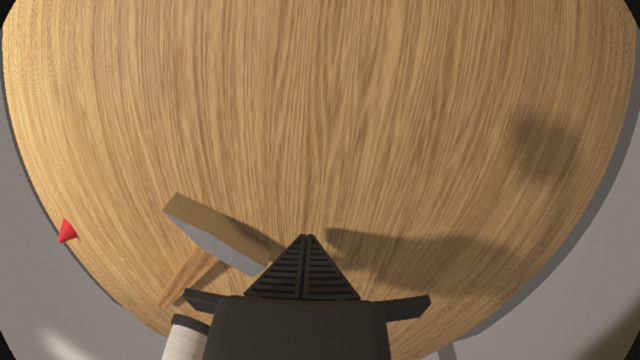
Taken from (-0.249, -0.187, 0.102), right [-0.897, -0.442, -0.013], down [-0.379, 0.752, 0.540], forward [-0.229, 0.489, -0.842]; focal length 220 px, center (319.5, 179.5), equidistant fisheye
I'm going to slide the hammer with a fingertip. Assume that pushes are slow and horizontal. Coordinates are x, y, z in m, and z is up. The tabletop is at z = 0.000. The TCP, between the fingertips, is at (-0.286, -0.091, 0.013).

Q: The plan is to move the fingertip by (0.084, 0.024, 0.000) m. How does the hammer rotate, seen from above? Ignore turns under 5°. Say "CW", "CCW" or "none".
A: CCW

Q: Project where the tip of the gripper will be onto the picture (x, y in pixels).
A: (177, 215)

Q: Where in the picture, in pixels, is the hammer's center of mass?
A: (213, 251)

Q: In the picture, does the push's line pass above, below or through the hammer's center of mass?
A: Above it
